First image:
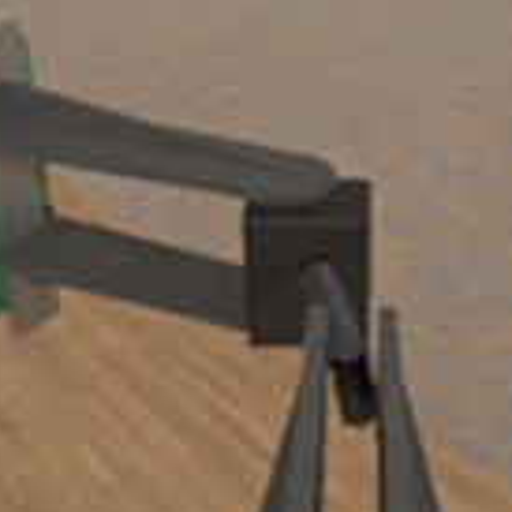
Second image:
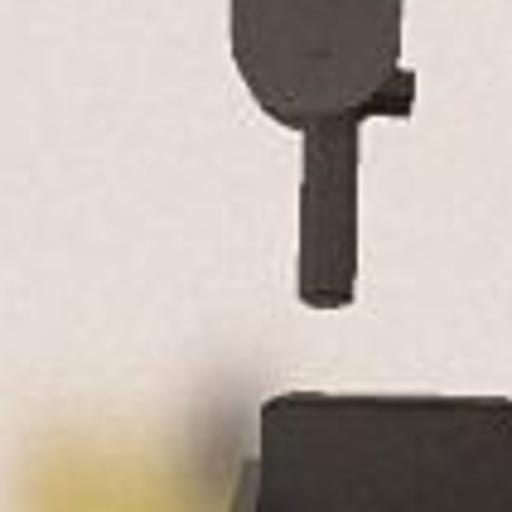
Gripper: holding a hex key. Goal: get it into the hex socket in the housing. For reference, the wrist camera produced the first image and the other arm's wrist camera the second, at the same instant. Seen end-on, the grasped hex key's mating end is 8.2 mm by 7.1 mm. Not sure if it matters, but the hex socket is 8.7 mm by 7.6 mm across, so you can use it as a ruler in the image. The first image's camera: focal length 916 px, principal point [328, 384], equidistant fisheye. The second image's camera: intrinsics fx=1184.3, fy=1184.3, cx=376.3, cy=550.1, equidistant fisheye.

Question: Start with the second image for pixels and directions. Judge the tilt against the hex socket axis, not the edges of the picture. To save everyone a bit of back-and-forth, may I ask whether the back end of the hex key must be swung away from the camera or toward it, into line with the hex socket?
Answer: Toward
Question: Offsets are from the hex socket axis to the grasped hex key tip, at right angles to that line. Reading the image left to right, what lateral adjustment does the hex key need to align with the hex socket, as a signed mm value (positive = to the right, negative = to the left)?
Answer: +6.6 mm
